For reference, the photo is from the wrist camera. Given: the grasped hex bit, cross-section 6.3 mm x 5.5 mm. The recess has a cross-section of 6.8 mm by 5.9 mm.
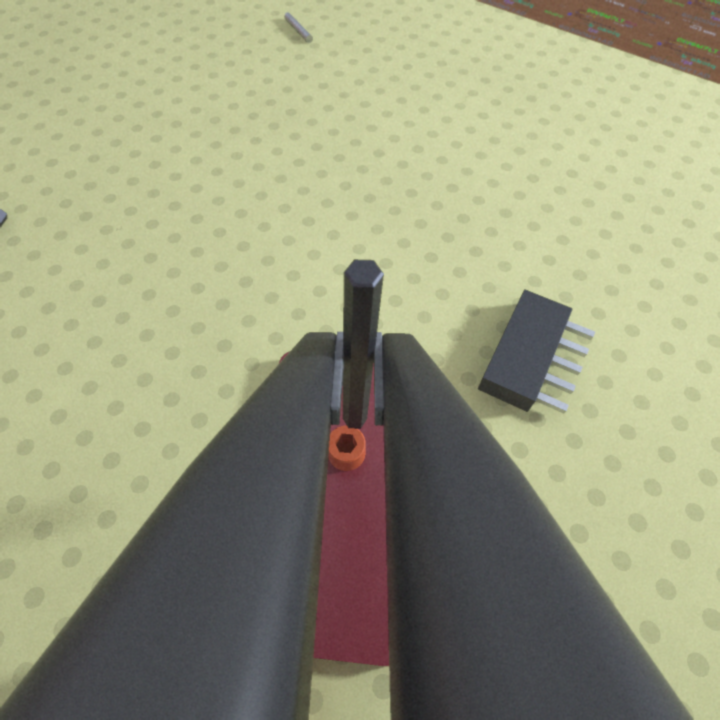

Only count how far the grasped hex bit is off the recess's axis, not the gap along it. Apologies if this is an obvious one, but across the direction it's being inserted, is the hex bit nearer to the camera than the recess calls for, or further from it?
nearer

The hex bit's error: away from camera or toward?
Toward the camera.

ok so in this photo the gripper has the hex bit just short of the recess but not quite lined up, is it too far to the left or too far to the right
too far to the right

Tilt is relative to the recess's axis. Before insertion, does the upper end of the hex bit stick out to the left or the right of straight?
right

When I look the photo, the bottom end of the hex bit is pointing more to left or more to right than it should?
left

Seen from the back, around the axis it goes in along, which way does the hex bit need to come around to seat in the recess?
Clockwise
